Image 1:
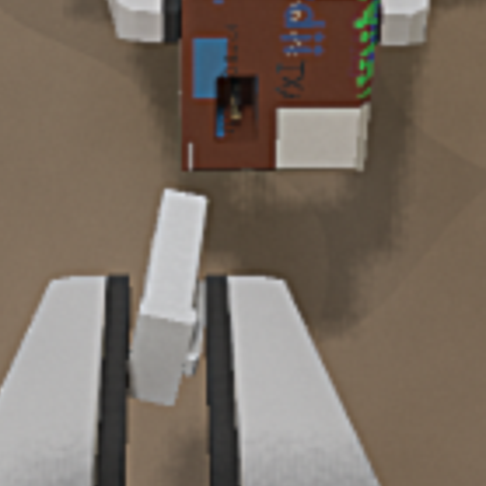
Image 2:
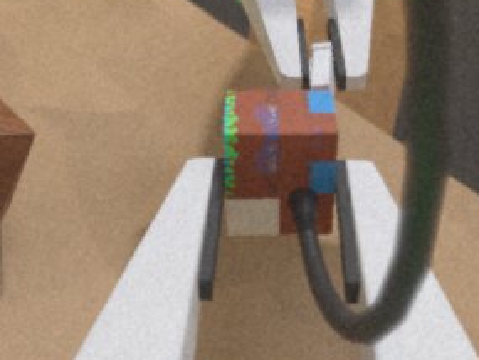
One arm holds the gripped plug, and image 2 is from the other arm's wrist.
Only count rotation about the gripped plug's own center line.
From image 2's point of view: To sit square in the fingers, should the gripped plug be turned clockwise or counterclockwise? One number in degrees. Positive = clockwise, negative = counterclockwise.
10
